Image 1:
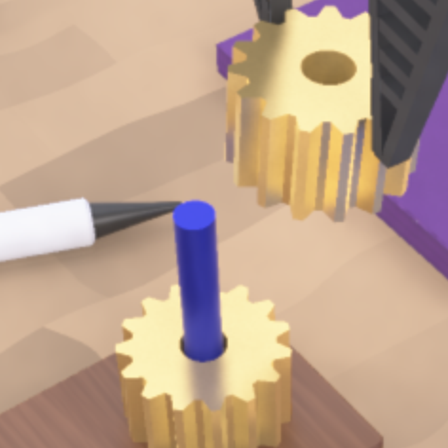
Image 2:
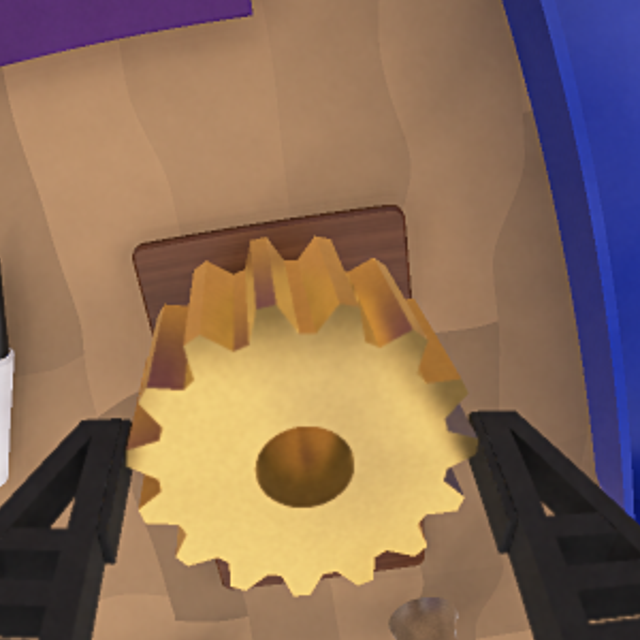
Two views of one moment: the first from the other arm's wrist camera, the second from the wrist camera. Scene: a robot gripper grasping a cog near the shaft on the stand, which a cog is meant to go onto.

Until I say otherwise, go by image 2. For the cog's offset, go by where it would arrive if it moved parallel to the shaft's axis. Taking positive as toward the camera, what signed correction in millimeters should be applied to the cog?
-26.4 mm

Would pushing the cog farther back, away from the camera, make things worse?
No

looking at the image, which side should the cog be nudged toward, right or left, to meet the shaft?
left

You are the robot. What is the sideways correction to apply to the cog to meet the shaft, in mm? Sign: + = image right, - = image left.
-1.7 mm

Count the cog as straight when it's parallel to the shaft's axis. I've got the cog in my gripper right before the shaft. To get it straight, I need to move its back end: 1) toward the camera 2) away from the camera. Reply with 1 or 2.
2

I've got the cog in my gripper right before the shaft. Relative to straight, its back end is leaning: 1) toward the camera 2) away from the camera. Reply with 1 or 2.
1

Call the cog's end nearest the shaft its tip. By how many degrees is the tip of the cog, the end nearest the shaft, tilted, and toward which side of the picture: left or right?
2° to the left
